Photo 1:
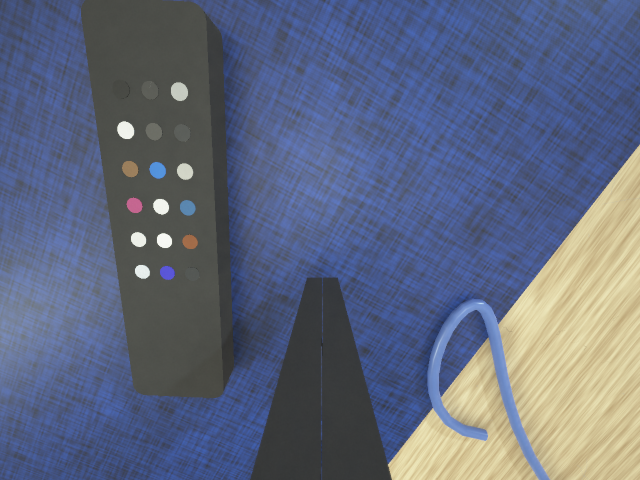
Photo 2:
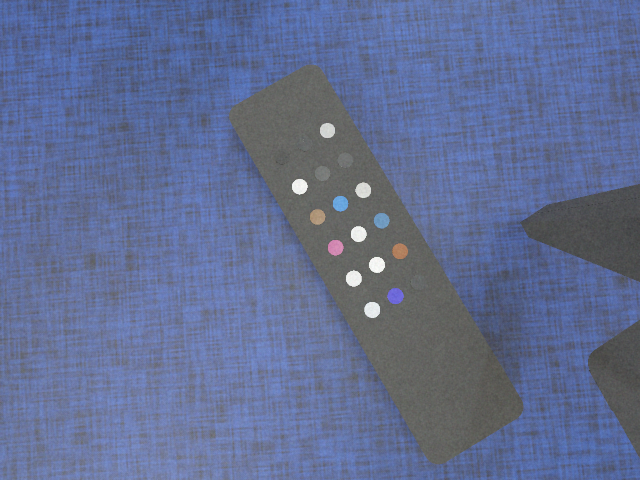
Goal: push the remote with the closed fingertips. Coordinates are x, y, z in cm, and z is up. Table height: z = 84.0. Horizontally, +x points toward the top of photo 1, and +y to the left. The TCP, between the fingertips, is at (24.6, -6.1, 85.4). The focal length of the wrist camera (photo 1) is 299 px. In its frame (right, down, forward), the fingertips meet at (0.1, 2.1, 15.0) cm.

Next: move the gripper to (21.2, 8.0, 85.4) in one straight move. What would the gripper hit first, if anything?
The remote
